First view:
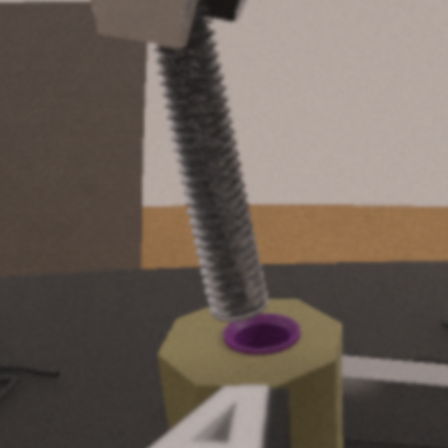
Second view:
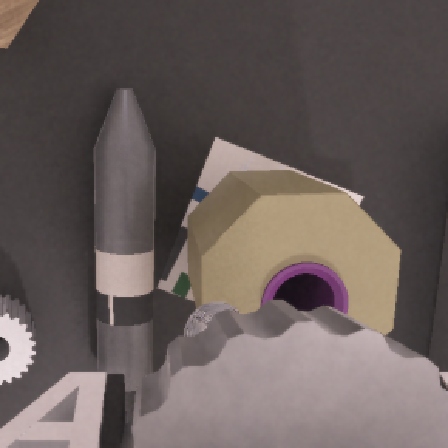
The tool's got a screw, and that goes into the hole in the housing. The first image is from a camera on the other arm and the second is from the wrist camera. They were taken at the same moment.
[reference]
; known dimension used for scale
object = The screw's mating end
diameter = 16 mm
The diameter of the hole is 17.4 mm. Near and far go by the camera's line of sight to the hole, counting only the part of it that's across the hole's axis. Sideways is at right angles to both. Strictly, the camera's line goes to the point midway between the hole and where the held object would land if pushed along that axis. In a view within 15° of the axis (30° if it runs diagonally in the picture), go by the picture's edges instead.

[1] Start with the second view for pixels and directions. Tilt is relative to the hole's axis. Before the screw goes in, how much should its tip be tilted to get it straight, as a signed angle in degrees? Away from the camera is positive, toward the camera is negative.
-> -7°
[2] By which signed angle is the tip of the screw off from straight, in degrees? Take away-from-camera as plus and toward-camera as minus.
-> +7°
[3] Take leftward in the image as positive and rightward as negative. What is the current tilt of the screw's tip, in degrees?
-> 4°
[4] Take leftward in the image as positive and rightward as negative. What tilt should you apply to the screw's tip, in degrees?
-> -4°
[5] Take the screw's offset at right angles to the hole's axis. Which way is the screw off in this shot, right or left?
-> It's off to the left.
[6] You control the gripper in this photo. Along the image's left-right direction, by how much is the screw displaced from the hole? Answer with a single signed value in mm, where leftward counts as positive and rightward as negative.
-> +23.3 mm
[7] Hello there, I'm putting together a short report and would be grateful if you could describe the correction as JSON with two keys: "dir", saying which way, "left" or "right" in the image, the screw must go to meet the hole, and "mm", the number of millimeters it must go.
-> {"dir": "right", "mm": 23.3}
